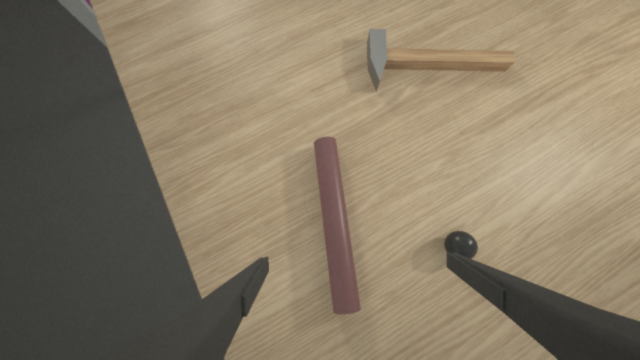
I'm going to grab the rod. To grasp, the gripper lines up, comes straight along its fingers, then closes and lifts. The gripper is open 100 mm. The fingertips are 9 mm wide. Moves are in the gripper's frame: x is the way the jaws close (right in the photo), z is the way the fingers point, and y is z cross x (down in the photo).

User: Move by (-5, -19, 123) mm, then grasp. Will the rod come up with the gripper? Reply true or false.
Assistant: true

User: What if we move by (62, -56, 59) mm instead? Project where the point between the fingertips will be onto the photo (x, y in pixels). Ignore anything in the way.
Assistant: (422, 161)

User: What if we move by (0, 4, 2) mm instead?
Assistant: (356, 266)

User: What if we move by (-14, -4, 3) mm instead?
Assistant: (332, 253)

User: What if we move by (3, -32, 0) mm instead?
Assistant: (362, 206)
